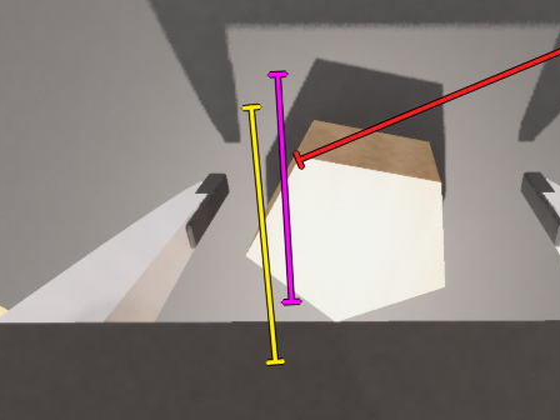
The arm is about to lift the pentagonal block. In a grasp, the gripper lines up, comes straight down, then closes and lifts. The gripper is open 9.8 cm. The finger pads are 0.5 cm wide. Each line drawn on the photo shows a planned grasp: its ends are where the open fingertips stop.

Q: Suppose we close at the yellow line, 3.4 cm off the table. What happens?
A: The fingers miss it, and close on air.
